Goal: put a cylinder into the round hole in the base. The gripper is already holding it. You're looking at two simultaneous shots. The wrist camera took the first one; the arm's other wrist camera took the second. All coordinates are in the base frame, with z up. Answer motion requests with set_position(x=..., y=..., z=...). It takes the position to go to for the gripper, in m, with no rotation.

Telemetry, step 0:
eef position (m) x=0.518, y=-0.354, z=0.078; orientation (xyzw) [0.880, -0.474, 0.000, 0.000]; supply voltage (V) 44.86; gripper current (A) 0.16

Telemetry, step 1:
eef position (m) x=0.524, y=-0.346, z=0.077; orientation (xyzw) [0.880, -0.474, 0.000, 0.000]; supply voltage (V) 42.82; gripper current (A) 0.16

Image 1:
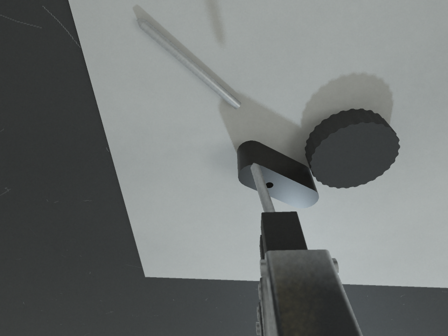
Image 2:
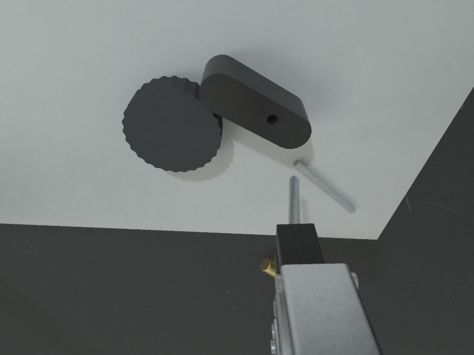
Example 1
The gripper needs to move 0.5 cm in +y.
set_position(x=0.524, y=-0.341, z=0.077)
